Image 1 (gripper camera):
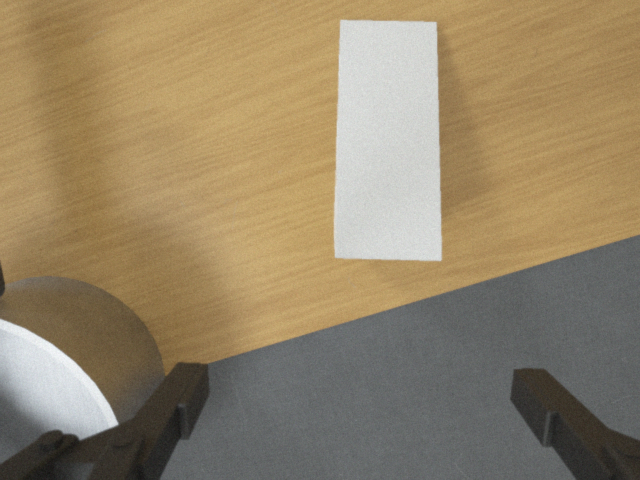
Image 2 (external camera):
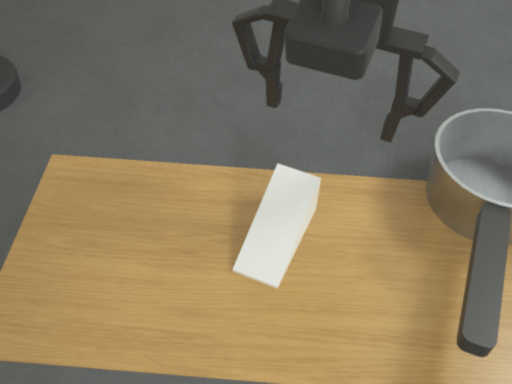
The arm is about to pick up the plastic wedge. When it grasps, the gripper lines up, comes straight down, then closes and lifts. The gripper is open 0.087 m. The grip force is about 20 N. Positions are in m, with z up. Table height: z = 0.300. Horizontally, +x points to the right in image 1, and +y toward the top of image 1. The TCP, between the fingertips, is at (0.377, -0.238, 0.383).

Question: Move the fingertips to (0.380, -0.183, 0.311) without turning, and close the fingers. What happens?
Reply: It's held firmly, and lifts cleanly.

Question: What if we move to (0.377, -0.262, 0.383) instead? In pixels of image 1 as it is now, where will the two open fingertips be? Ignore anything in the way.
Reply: (214, 449) and (502, 455)

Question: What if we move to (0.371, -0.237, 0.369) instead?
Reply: (203, 351) and (475, 356)

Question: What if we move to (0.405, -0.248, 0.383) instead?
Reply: (307, 410) and (605, 416)

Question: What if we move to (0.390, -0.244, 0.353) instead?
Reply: (268, 348) and (511, 352)

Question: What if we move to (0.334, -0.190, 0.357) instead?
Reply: (90, 200) and (358, 203)

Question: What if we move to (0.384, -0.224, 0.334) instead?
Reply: (260, 279) and (482, 282)
